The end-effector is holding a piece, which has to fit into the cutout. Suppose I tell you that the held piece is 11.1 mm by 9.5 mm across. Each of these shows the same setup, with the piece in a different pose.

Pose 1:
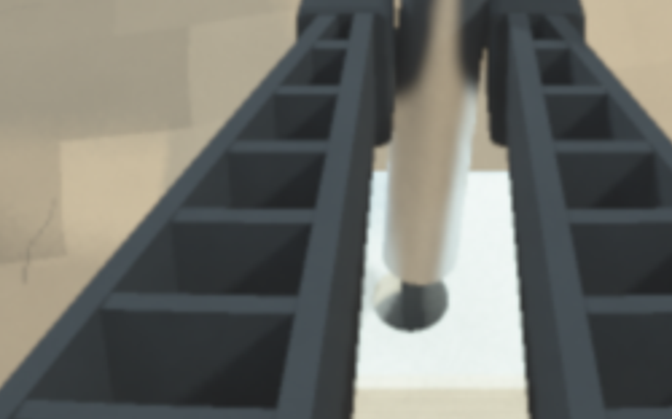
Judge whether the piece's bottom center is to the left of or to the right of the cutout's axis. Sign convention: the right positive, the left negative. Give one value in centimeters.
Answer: +0.13

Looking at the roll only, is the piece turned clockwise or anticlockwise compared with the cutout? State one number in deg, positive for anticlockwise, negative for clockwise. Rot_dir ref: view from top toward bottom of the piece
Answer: +29

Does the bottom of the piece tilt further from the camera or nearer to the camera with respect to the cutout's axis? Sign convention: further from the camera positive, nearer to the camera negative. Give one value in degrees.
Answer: -9

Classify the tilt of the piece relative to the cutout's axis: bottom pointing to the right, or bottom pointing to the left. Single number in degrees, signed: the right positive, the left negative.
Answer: -5

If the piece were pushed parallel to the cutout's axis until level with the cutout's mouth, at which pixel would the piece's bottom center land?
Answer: (420, 303)

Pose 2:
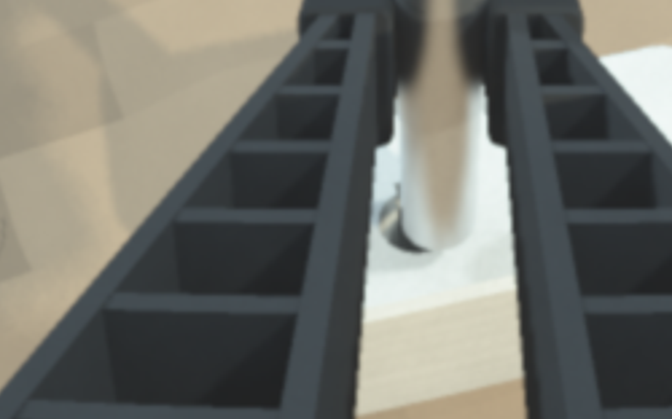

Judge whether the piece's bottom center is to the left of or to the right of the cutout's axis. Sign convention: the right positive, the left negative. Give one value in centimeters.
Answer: +0.28

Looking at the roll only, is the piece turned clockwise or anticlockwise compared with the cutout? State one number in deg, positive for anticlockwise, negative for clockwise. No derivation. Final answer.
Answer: -15

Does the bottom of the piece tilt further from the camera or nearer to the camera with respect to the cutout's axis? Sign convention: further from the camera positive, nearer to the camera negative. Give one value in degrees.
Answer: +2

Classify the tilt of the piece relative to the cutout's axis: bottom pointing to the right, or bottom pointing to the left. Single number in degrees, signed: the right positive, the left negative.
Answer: 0

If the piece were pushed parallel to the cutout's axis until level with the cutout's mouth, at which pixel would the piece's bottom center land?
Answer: (438, 237)

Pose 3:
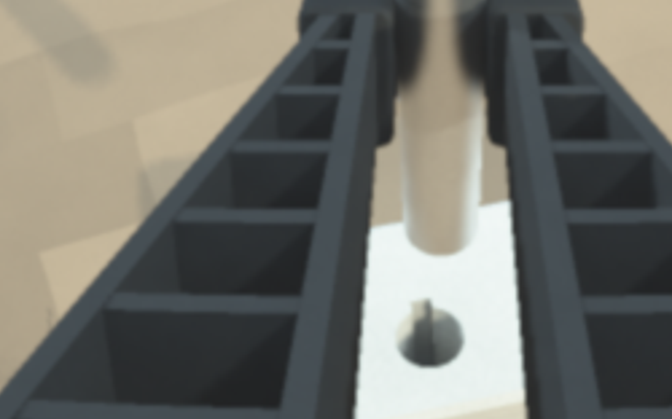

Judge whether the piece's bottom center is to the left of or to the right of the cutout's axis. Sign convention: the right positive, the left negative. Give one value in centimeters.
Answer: +0.16

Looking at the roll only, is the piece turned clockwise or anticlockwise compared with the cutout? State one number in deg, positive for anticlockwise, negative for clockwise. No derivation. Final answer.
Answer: -13

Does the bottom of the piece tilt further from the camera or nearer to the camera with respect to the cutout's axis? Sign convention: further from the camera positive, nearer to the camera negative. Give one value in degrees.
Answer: 0

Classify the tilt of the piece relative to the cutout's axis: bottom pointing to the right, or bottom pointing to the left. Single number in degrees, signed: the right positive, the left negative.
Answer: 0

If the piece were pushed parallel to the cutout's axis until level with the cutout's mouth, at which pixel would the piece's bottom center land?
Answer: (440, 336)

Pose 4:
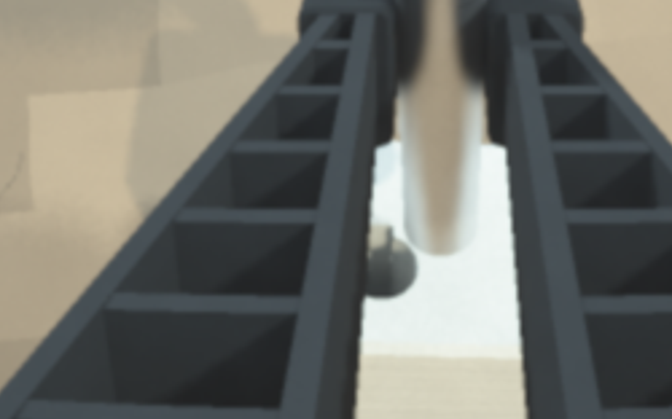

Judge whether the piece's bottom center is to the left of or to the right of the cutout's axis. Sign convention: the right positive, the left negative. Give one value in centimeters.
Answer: +0.74

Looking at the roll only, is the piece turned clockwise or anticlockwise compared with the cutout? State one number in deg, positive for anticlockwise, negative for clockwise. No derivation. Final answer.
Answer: -22

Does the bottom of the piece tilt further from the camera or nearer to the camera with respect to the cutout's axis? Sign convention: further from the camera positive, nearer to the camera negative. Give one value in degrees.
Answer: -2

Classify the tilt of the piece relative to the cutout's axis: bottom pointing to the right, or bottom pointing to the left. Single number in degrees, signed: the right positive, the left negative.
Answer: +4

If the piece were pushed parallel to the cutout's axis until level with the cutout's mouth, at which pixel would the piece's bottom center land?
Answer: (435, 270)

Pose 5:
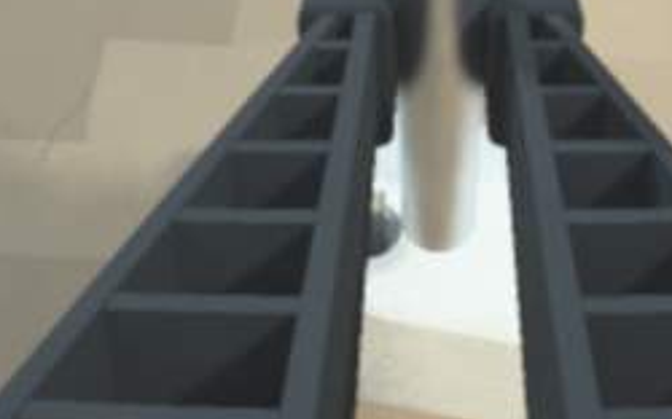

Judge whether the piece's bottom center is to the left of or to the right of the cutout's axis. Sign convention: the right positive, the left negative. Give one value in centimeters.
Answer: +0.98

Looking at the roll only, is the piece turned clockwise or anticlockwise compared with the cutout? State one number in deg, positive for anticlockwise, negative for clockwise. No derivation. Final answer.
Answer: +12

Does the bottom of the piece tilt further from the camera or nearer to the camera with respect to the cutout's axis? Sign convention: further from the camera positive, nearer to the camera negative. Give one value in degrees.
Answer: +1

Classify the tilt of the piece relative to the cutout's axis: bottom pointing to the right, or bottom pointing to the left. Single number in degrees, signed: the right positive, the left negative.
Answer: 0

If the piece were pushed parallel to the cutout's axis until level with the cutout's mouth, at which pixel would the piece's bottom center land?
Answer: (438, 267)

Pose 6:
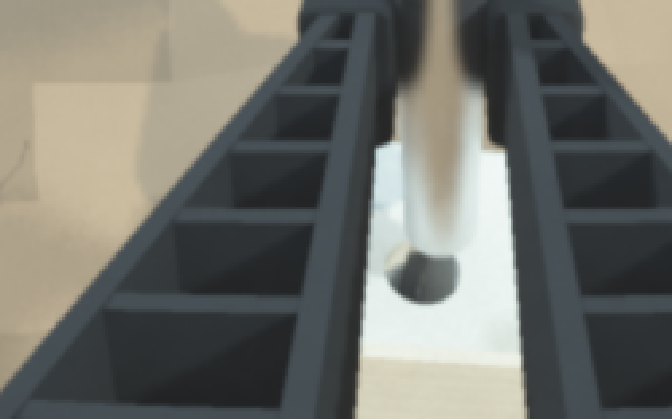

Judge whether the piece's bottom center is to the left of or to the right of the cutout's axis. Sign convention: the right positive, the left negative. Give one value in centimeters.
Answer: +0.06

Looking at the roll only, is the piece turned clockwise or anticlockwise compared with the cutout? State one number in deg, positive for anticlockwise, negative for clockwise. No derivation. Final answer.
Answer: 0

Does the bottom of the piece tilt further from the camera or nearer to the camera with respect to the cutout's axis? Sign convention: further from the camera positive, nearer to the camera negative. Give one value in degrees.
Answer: +2

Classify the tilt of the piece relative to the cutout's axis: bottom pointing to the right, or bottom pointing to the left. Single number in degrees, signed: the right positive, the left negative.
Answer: +9

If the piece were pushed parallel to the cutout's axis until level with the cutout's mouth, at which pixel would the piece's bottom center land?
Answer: (431, 258)
